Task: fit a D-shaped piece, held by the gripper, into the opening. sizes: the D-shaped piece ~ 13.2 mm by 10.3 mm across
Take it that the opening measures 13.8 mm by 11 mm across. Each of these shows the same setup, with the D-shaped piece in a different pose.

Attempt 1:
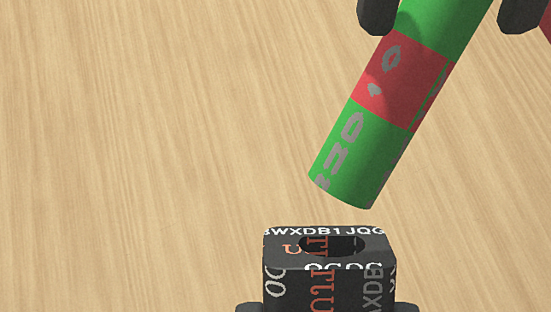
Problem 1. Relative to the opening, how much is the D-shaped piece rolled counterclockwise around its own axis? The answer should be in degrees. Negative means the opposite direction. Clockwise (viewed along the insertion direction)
0
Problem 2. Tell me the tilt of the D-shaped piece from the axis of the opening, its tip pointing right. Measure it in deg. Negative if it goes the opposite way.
-27
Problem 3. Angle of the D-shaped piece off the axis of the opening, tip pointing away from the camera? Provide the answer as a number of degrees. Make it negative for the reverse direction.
-3

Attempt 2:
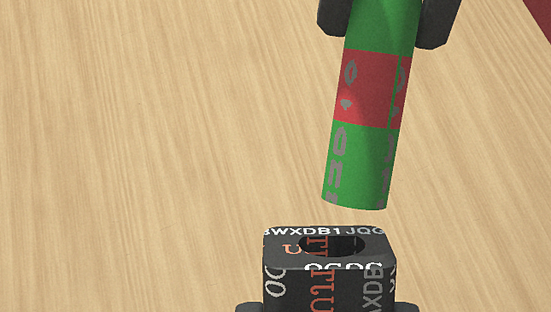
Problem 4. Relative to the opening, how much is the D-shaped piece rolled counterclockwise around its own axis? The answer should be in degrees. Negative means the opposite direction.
-7
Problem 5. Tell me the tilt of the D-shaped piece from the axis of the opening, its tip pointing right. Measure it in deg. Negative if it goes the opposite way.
-7
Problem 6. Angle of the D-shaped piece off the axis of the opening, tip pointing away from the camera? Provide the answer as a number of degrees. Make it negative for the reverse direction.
-7

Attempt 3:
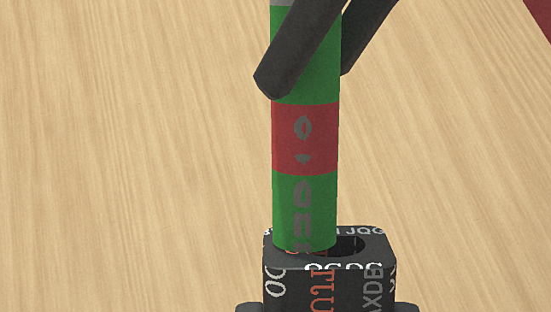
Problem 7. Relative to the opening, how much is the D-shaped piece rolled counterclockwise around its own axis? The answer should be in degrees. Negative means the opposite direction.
39
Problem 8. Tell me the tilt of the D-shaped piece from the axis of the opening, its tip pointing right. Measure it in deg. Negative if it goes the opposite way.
0
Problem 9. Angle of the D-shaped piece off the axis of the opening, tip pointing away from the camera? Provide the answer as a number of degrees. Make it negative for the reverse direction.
0

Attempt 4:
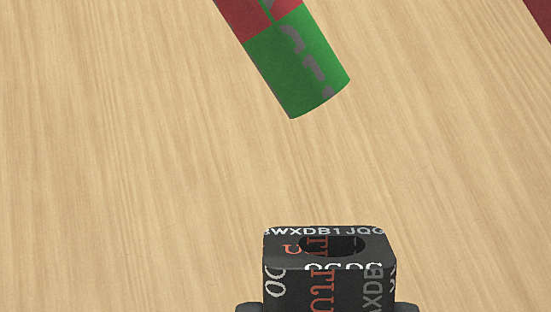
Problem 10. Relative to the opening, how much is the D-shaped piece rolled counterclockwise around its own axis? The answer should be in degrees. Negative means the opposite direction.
-32
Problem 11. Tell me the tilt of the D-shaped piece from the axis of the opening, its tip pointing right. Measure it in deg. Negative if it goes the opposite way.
33

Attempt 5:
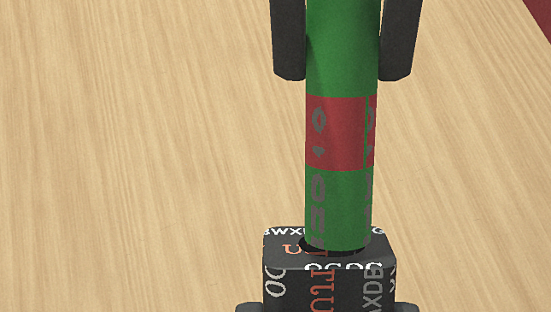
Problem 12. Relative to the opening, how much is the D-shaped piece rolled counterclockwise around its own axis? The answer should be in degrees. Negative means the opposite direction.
2
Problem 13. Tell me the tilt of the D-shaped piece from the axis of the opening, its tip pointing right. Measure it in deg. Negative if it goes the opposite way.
0
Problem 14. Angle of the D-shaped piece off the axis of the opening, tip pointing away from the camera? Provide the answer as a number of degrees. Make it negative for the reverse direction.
0

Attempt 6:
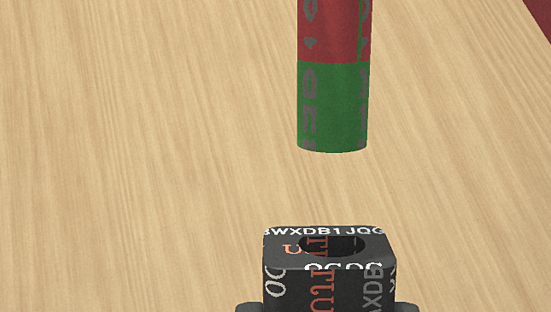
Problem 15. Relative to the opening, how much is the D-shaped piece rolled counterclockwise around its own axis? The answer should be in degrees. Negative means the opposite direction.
0
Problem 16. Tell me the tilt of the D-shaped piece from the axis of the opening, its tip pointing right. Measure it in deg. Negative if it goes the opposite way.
0
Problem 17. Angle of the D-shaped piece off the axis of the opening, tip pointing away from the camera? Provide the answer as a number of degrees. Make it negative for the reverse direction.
0

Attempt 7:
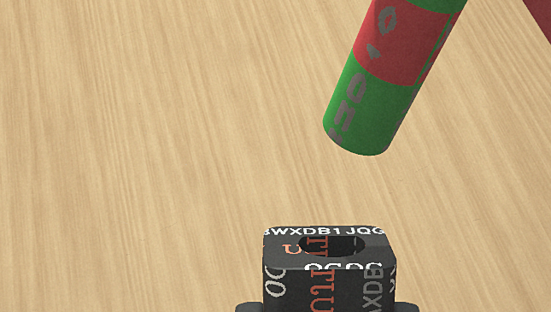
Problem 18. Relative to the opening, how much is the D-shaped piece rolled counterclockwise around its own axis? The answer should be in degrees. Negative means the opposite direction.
0
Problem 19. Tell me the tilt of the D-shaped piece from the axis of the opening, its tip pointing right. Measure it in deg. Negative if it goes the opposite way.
-18
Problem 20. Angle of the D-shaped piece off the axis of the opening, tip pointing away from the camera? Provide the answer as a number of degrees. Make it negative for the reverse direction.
27

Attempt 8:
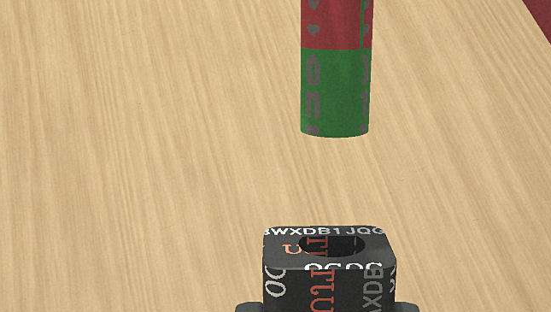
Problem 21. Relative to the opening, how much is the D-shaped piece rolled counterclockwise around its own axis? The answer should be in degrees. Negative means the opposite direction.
0
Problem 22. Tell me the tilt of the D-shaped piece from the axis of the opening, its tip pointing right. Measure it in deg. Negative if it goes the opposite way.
0
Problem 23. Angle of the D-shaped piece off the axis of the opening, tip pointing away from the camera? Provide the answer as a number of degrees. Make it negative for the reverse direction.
0
